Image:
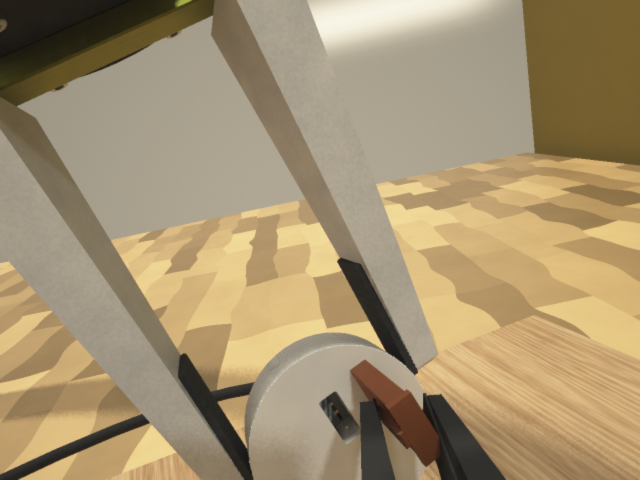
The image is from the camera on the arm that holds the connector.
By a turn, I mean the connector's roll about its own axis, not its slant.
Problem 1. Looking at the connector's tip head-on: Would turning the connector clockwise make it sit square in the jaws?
no

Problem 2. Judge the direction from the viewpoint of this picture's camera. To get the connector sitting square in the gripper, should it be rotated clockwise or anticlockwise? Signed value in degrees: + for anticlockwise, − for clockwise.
-28

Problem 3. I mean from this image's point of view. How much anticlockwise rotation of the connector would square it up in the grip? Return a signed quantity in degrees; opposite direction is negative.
-28

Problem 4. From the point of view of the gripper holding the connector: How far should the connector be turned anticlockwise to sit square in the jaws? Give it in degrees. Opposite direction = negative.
-28
